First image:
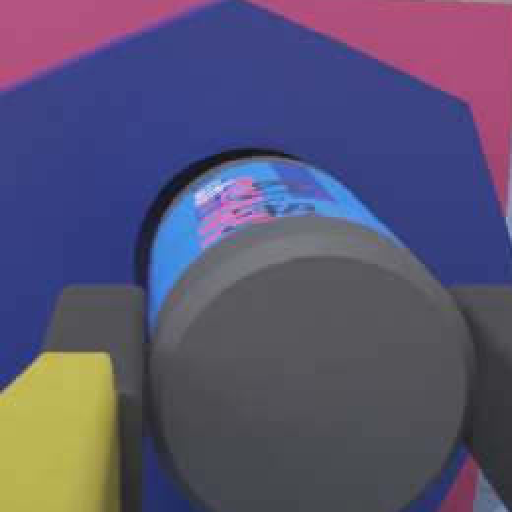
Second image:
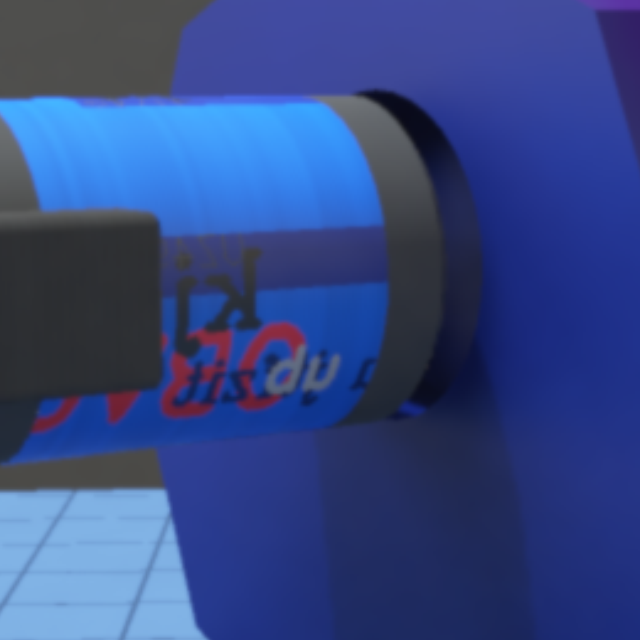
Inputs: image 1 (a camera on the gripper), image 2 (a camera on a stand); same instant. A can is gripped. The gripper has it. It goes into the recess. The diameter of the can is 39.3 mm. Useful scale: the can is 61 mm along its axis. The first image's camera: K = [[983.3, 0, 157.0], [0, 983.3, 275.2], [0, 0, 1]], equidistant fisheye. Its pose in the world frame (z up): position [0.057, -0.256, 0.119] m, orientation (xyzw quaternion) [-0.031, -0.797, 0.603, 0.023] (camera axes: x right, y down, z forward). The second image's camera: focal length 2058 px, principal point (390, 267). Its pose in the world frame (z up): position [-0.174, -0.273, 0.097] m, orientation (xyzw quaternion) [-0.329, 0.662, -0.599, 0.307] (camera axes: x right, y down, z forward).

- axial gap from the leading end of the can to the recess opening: 3.2 mm
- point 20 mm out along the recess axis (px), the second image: (239, 266)
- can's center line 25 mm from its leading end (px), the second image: (178, 270)
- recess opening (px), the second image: (378, 255)
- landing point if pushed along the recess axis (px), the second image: (387, 257)
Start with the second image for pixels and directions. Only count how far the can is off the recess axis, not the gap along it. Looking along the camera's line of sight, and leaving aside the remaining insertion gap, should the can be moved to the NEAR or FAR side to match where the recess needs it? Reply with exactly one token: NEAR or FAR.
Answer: FAR
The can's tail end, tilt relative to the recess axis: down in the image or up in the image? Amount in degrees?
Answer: up, 0.8°
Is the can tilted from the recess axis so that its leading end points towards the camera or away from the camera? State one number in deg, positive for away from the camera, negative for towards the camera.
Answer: -4.4
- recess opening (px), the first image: (249, 262)
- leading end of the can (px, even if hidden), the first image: (263, 267)
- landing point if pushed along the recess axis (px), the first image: (259, 262)
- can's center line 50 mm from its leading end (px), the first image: (304, 371)
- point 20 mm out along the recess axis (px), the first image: (270, 295)
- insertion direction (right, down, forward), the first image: [-0.08, -0.27, 0.96]
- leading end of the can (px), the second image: (365, 259)
